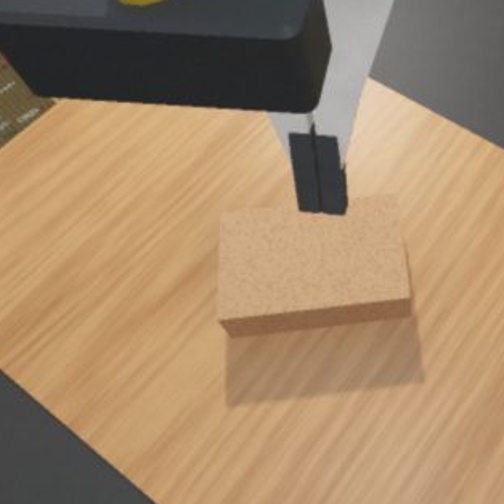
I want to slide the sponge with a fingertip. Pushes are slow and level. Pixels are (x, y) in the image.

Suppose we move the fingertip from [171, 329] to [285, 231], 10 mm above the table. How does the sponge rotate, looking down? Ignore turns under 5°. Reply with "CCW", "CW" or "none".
CW
